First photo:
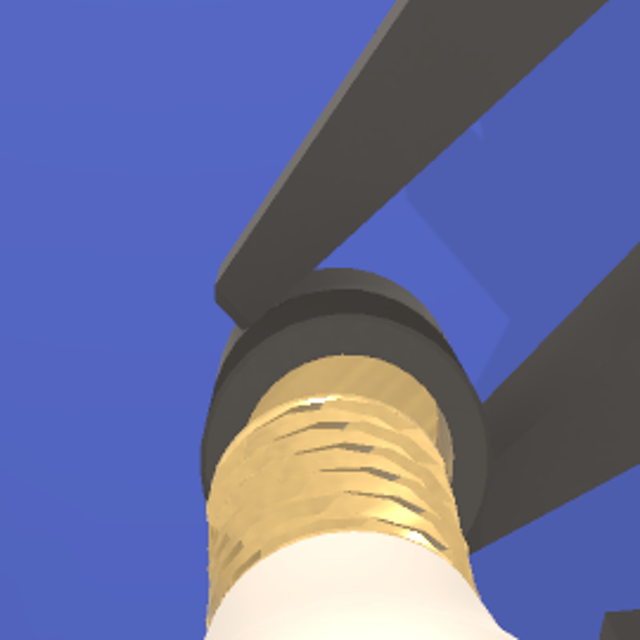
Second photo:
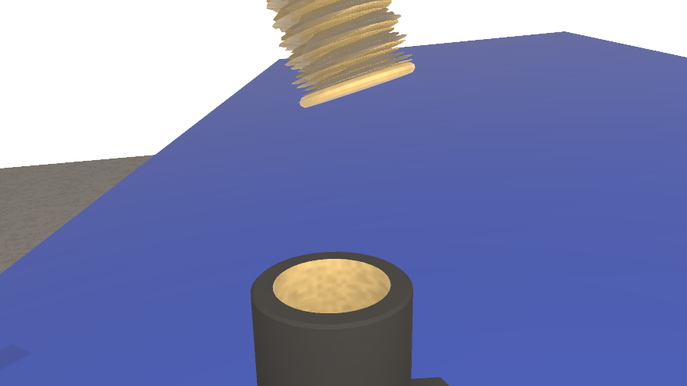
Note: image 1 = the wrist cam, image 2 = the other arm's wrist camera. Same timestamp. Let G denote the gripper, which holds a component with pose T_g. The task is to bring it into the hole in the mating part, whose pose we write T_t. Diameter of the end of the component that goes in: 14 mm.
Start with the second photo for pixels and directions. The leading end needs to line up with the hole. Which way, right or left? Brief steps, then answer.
Leading end at [358, 90], hole at [331, 283]
Gap along the axis ≈ 24.4 mm
Pushed straight in, it lands at [360, 285]
Its miss has a component of 28.5 px right
Scale that way ≈ 7.98 px/mm
Offset = 28.5 / 7.98 = 3.6 mm
So: left

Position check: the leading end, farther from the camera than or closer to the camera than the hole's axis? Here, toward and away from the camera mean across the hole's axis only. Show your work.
Leading end at [358, 90], hole at [331, 283]
Gap along the axis ≈ 24.4 mm
Pushed straight in, it lands at [360, 285]
Its miss has a component of 2.5 px closer to the camera
Scale that way ≈ 3.69 px/mm
Offset = 2.5 / 3.69 = 0.7 mm
So: closer

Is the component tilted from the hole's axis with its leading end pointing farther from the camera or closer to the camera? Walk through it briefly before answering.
If it were straight, the component would be seen about 81° from end-on
It's seen about 91° from end-on
Its tail end leans 91 - 81 = 10° farther from the camera, so its leading end points closer to the camera
So: closer

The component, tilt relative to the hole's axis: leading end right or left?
right
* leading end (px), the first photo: [329, 495]
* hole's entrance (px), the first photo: [347, 461]
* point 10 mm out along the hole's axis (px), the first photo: [351, 494]
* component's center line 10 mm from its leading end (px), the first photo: [341, 603]
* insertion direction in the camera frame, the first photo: [-0.06, 0.01, 1.00]
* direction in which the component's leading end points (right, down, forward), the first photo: [-0.10, -0.33, 0.94]
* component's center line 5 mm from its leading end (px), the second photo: [344, 46]
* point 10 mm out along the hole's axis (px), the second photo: [329, 209]
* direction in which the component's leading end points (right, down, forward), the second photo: [0.31, 0.94, 0.13]
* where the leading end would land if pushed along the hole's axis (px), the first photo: [322, 415]
